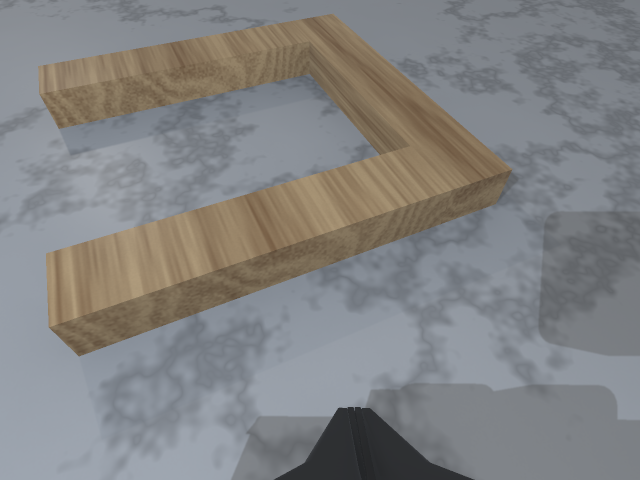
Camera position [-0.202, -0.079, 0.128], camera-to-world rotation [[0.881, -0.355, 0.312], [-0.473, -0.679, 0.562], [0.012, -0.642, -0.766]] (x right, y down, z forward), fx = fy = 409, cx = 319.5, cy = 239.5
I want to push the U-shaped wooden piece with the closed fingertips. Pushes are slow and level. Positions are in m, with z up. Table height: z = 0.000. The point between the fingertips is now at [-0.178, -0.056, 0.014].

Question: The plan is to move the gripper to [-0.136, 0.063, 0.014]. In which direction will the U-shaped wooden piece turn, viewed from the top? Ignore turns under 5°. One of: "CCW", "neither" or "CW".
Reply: neither

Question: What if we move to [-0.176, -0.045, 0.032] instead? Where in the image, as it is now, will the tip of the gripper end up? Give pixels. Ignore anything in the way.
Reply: [339, 359]

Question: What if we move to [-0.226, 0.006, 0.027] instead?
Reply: [100, 295]
